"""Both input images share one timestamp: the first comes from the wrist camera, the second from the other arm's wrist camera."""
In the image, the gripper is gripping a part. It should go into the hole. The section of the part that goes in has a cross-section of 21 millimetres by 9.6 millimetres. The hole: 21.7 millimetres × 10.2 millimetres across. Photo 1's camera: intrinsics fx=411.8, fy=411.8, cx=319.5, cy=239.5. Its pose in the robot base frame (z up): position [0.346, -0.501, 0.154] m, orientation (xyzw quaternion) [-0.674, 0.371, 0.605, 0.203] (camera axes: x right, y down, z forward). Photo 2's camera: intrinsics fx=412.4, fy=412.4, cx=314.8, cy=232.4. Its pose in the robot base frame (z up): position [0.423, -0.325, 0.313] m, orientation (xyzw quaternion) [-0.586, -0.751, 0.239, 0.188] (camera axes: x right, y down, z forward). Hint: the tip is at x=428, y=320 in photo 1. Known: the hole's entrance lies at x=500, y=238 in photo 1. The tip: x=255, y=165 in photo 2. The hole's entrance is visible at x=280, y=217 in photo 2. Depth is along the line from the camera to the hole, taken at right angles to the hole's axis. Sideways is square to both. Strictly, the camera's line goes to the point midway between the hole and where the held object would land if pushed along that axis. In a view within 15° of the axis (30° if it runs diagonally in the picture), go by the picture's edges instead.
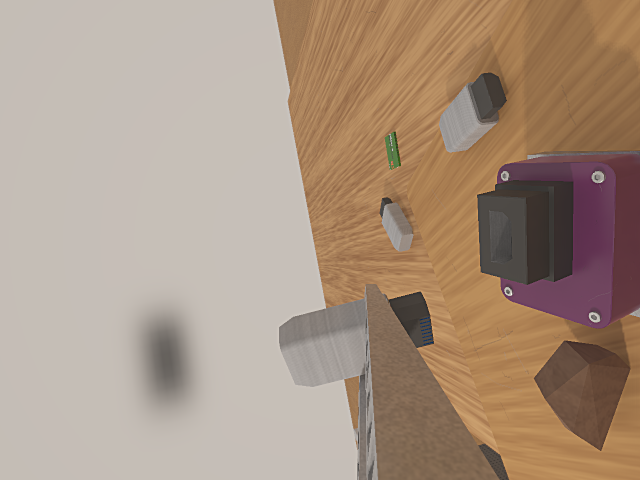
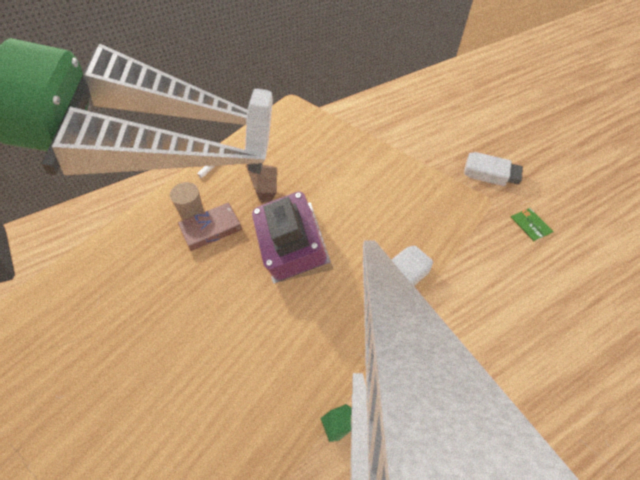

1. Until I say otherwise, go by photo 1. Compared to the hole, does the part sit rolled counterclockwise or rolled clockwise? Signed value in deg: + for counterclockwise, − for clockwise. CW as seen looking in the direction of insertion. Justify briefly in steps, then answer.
Across its tip, its midline runs from x=424, y=311 to x=432, y=329
Matched to the hole, that would run from x=424, y=314 to x=431, y=326
So it's rolled about 17° clockwise
=> -17
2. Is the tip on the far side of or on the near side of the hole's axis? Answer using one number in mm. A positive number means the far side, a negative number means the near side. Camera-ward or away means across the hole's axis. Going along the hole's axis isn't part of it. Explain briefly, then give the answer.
Photo 1: tip at x=428, y=320, hole at x=500, y=238
Photo 2: tip at x=255, y=165, hole at x=280, y=217
Let g be the gap along the axis, d the offset away from photo 1's camera, and s the offset downward in photo 1
s ≈ 19.9 mm
In photo 1 it looks 33.1 mm out along the axis: 0.67 g + 0.74 d - 0.06 s = 33.1
In photo 2 it looks 4.0 mm across the axis (right is positive): 0.96 d - 0.27 s = 4.0
Solving: g = 40.4 mm, d = 9.8 mm
=> +9.8
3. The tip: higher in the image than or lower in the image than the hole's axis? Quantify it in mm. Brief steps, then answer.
Tip at x=428, y=320, hole at x=500, y=238
Gap along the axis ≈ 40.4 mm
Pushed straight in, it lands at x=503, y=290
Its miss has a component of 50.3 px toward the bottom of the picture
Scale that way ≈ 2.53 px/mm
Offset = 50.3 / 2.53 = 19.9 mm
=> 19.9 mm lower
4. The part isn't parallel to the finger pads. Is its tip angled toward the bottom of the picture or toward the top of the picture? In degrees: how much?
15 degrees up
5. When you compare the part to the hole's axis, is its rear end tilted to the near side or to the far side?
far side
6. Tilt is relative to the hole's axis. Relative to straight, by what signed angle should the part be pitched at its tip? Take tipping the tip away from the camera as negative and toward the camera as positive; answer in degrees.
-27°
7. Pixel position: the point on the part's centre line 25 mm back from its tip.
x=362, y=337
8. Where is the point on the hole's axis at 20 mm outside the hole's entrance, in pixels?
x=464, y=250
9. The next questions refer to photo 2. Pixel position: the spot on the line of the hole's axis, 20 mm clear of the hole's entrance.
x=271, y=202
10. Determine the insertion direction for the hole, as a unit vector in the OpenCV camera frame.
[0.25, 0.51, 0.83]
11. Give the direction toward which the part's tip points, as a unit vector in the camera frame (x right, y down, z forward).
[-0.16, 0.71, 0.69]
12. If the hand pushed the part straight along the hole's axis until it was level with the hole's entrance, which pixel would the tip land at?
x=273, y=196
